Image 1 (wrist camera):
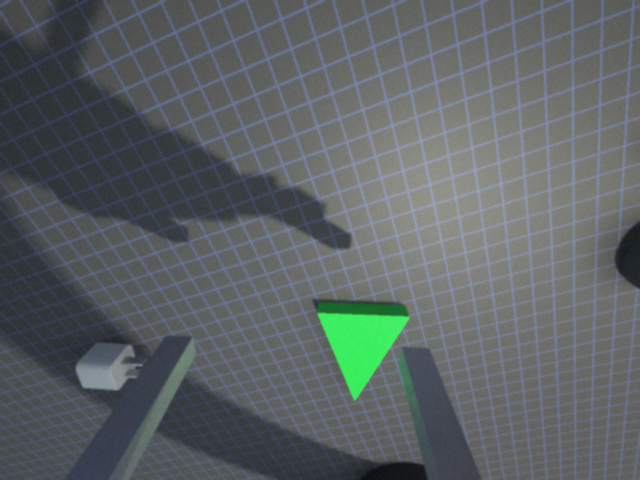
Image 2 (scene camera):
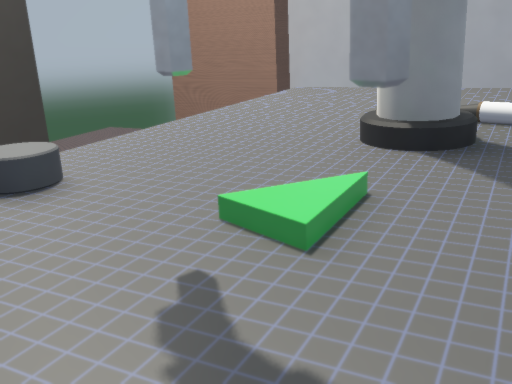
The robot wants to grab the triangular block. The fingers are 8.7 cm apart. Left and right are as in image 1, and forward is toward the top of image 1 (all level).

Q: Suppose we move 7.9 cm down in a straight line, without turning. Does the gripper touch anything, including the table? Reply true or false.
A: true
